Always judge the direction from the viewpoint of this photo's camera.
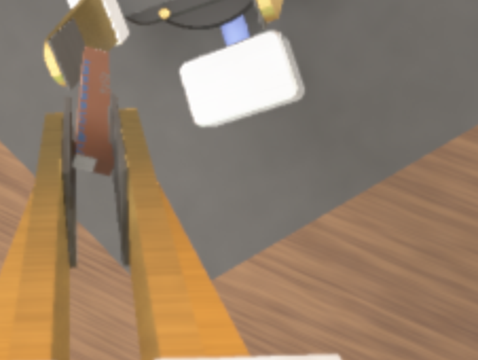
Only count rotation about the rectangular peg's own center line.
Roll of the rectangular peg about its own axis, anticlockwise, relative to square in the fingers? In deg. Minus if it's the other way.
-18.7
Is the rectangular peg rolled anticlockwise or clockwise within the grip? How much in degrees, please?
18.7° clockwise
